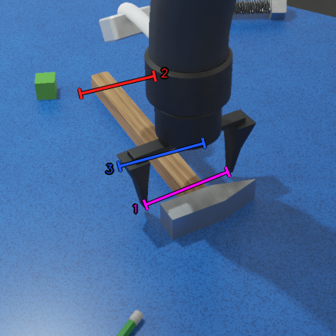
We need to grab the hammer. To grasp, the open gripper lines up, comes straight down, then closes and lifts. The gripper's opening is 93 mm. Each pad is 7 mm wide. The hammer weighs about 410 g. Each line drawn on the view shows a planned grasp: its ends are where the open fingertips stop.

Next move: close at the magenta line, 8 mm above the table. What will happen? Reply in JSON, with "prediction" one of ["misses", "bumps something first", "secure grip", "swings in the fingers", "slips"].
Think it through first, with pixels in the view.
Open fingertips: (145, 204) and (227, 171)
Way in: clear.
The fingers overlap it by 10 mm from their tips.
Width at the pads: 22 mm
Once gripped, the pads press on it head-on.
Weight: about 410 g
Center of mass: (193, 196), 17 mm horizontally from the middle of where it's gripped
The pads can hold that.
Answer: {"prediction": "secure grip"}
